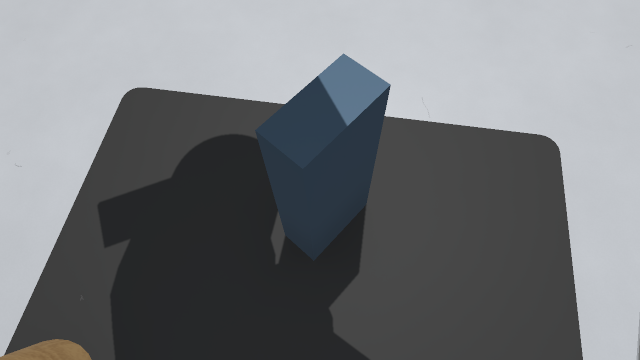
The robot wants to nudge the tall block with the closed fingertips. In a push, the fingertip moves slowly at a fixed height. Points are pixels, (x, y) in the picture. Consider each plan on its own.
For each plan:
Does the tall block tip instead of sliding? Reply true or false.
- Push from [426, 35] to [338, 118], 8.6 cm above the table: true
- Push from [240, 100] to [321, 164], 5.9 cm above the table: true
